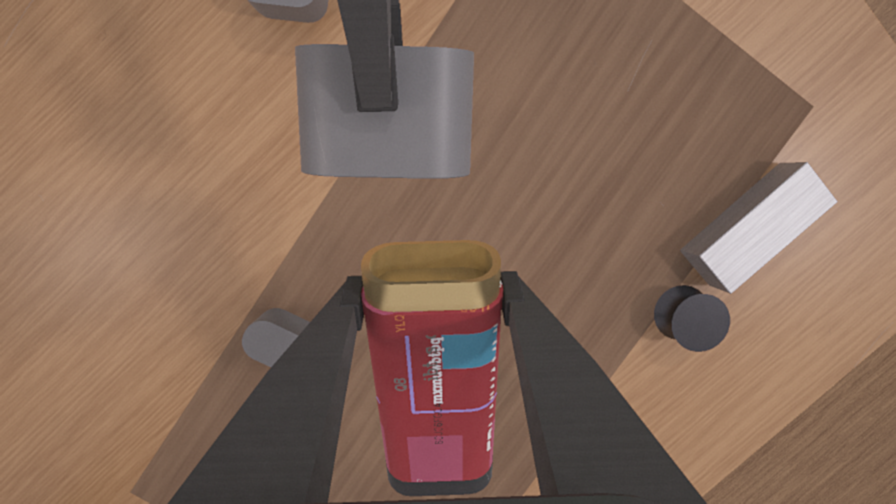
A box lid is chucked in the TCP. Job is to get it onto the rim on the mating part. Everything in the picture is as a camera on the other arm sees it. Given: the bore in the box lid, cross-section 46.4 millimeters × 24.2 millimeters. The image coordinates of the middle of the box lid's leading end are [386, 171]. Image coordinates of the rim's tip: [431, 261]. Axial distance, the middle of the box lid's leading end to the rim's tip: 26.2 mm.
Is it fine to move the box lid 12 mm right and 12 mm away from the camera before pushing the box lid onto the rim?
No. That move goes the wrong way. Tilt the box lid's back end 4° left and 21° towards the camera, pivoting on its leading end. Move the box lid 12 mm right and 12 mm towards the camera. Then guide it straight on.
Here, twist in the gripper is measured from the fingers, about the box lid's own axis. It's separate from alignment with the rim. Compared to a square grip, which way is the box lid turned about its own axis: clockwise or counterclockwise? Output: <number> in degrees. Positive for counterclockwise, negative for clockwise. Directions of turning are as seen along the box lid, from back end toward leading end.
-1
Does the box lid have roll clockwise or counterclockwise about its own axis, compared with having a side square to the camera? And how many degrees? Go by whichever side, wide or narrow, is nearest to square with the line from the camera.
5° clockwise
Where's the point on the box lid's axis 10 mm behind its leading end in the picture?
[386, 138]
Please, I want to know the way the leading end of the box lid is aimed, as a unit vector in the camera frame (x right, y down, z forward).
[-0.02, 0.96, 0.26]
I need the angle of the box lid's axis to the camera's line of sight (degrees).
83
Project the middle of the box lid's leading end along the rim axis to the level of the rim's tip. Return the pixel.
[393, 241]
